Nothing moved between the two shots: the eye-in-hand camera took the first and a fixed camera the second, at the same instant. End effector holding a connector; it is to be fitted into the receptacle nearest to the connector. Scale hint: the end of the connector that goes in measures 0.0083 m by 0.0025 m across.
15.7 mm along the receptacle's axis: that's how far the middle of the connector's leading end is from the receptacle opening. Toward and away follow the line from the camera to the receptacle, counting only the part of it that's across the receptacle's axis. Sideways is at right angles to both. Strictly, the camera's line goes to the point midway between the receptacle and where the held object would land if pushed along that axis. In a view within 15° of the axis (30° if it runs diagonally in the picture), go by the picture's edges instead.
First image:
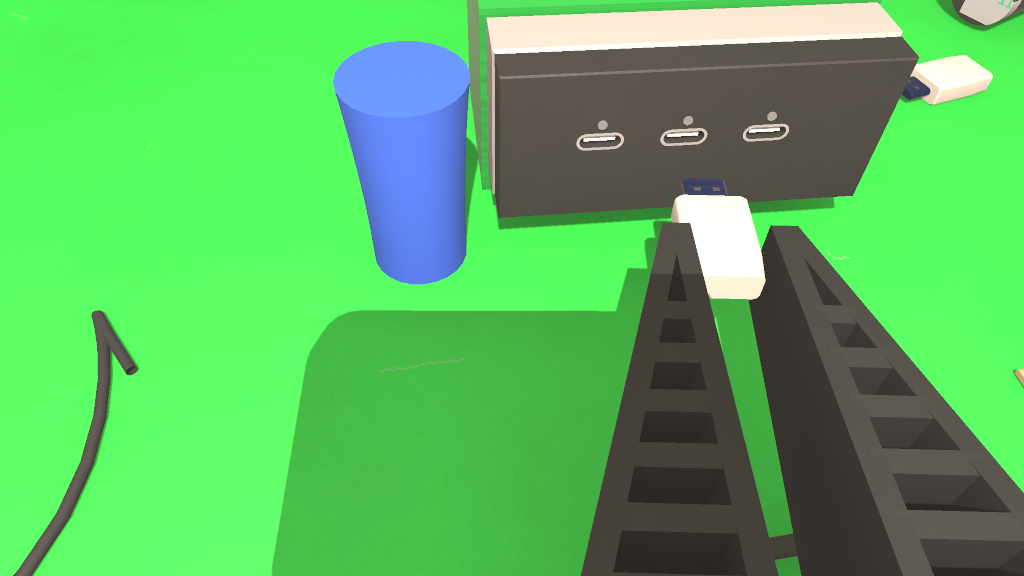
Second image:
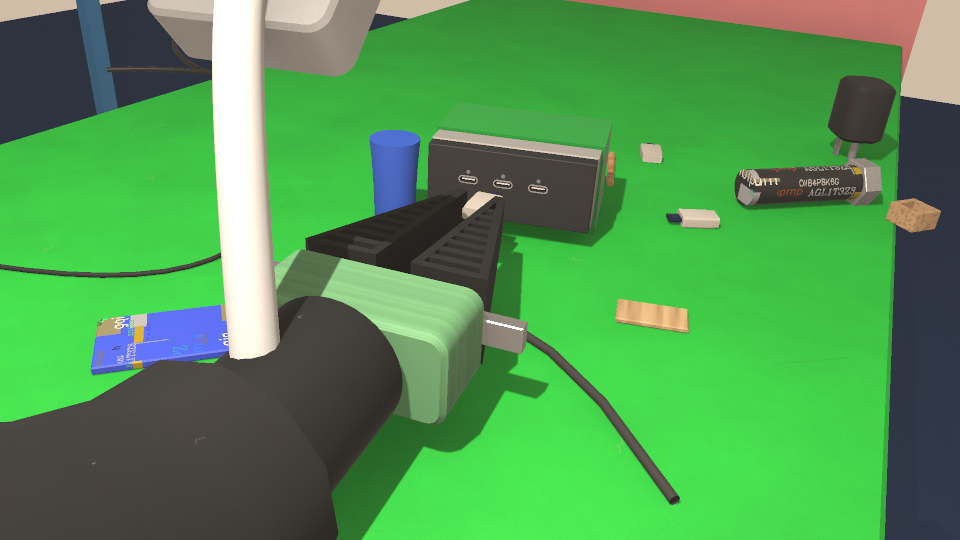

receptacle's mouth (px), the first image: (683, 137)
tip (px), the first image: (702, 182)
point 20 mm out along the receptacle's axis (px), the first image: (710, 201)
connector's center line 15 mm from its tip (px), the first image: (714, 236)
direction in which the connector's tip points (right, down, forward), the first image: [0.02, -0.76, 0.66]
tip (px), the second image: (495, 194)
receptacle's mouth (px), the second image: (502, 184)
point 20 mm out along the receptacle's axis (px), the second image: (494, 199)
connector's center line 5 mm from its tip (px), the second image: (491, 197)
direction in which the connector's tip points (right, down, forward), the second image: [0.35, -0.43, 0.83]
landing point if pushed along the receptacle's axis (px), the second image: (501, 182)
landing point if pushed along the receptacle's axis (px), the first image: (682, 133)

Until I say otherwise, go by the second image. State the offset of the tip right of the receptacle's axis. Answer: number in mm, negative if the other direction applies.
-0.9

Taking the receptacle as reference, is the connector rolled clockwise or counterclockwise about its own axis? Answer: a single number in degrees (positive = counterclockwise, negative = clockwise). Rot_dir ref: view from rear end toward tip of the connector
0

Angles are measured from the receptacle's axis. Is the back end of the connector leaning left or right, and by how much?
Left, 7°

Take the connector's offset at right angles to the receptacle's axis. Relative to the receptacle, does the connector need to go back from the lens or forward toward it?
Back from the lens, 0.7 mm.

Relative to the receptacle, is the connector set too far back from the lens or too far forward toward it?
Too far forward toward the lens, 0.7 mm.

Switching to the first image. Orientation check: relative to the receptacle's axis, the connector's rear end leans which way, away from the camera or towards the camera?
towards

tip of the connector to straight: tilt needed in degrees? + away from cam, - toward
-4°
